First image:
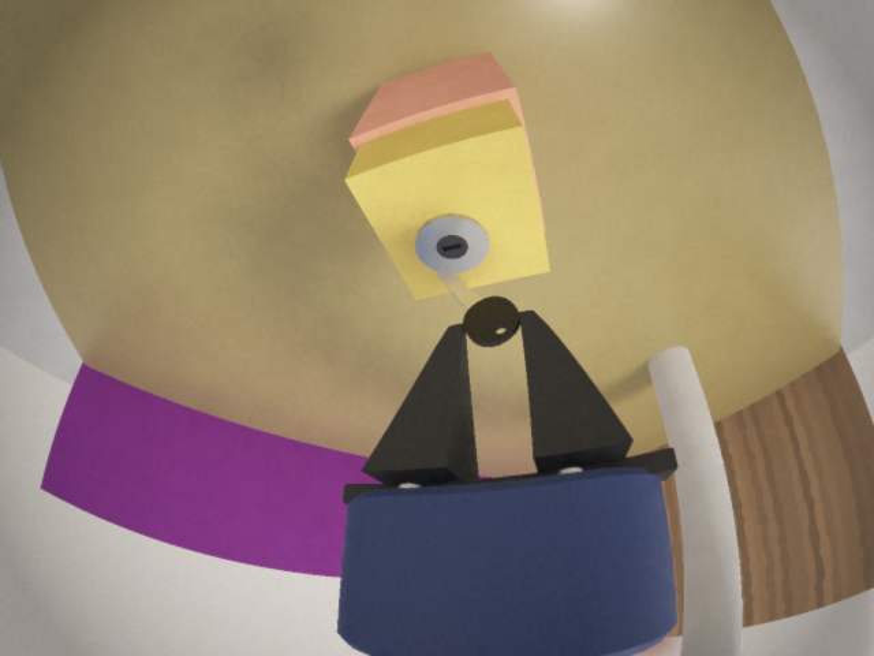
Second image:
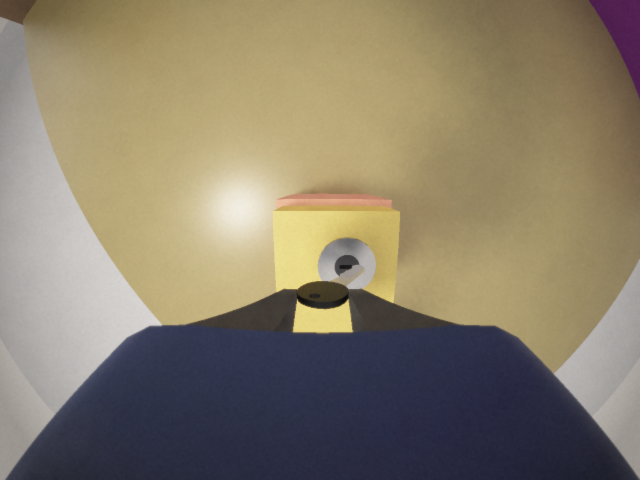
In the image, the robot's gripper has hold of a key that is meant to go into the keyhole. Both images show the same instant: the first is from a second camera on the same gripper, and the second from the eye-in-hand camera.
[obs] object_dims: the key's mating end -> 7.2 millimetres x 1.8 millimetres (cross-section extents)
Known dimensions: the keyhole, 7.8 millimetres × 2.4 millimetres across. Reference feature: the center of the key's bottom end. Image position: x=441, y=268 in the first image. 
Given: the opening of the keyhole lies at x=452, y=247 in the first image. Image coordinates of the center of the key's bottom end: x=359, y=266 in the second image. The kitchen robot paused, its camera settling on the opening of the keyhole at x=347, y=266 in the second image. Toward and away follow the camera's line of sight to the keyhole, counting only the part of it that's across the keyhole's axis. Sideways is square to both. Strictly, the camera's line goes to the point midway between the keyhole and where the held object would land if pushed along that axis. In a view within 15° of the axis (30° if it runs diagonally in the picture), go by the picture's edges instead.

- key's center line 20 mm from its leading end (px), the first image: x=467, y=294
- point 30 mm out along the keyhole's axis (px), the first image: x=453, y=302
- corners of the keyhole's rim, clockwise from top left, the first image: x=442, y=247, x=460, y=243, x=462, y=247, x=444, y=251
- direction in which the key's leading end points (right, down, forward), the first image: [-0.46, -0.61, 0.64]
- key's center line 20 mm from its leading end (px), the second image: x=341, y=279
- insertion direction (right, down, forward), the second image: [0.00, -0.23, 0.97]
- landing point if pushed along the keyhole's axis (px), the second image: x=357, y=261
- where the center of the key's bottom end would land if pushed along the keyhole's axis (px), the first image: x=441, y=255
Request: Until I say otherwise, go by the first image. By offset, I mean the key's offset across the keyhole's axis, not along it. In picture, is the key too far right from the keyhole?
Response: No
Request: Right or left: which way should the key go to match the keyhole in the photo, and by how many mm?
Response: Right, 4.4 mm
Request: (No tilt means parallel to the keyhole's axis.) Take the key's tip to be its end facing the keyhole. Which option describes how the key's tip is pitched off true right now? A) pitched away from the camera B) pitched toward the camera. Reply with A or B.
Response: A
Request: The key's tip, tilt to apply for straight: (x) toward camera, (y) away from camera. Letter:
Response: x
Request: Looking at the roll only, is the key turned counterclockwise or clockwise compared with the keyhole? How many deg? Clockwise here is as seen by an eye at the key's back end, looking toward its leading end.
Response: 0°
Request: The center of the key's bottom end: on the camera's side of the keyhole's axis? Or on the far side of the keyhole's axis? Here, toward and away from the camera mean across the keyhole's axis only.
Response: far side
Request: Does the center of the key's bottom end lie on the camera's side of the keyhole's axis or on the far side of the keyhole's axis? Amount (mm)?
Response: 4.3 mm to the far side
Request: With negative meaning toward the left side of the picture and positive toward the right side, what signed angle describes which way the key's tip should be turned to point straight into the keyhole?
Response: +28°
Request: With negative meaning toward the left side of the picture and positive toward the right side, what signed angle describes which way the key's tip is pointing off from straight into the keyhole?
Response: -28°
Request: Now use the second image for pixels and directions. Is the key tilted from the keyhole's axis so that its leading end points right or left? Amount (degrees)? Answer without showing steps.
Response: 28° right
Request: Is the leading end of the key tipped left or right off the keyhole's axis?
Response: right
